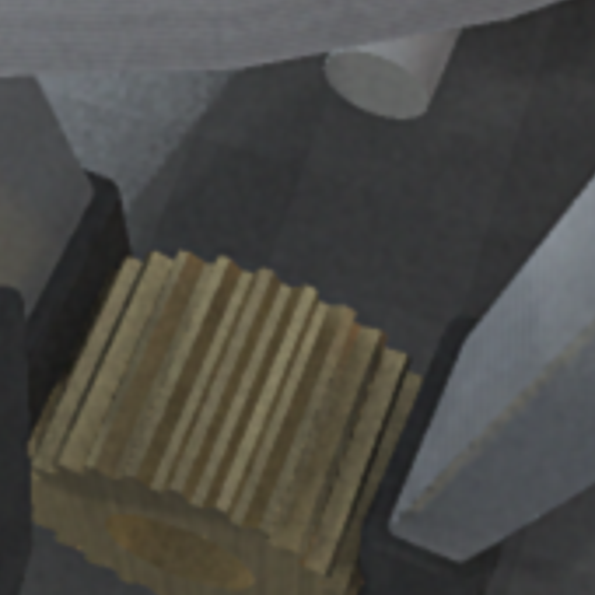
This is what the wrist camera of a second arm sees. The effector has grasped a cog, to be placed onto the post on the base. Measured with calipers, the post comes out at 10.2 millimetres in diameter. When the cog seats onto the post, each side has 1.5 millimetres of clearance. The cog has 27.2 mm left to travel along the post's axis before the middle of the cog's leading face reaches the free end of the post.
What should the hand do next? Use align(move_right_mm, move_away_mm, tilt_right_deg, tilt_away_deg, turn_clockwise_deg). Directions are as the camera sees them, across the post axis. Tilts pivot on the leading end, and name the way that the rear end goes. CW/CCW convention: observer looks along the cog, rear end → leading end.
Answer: align(-0.3, -1.9, -1, 2, 0)
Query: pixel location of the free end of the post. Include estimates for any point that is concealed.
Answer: (376, 85)
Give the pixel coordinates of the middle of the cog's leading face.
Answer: (263, 346)
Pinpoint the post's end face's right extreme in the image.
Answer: (427, 107)
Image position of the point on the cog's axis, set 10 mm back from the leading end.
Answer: (221, 447)
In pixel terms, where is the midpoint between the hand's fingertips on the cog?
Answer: (243, 441)
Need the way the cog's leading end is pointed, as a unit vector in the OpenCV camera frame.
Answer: [0.35, -0.82, 0.45]
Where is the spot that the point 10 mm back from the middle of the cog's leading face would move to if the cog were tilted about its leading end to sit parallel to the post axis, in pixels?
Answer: (218, 447)
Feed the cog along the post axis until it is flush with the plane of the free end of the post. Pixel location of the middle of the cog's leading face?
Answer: (374, 95)
